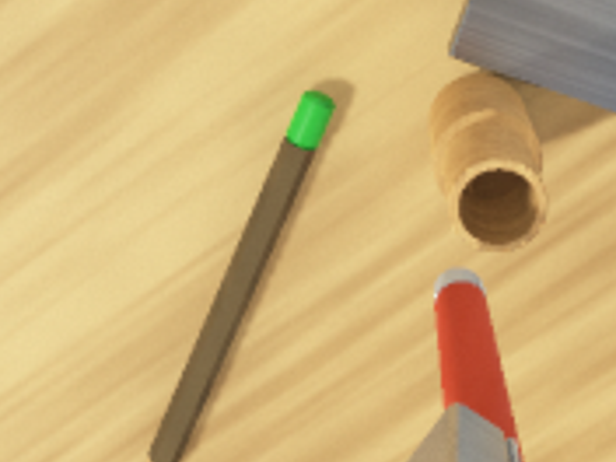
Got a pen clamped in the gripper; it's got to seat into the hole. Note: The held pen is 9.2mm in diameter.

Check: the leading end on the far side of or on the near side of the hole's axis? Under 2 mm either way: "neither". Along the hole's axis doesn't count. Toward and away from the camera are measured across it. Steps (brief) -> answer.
Leading end at (458, 289), hole at (498, 207)
Gap along the axis ≈ 5.8 mm
Pushed straight in, it lands at (456, 276)
Its miss has a component of 61.2 px to the far side
Scale that way ≈ 5.03 px/mm
Offset = 61.2 / 5.03 = 12.2 mm
So: Far side
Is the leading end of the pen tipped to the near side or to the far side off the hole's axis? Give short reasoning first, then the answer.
If it were straight, the pen would be seen about 25° from end-on
It's seen about 18° from end-on
Its rear end leans 25 - 18 = 7° to the near side, so its leading end points to the far side
So: Far side
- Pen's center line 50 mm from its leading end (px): (476, 403)
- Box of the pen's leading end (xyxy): [438, 271, 478, 308]
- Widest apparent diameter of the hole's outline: 81 px
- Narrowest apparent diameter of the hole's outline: 75 px
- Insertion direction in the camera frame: [-0.01, -0.30, 0.95]
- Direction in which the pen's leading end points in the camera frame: [0.00, -0.19, 0.98]
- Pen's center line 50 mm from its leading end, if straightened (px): (477, 441)
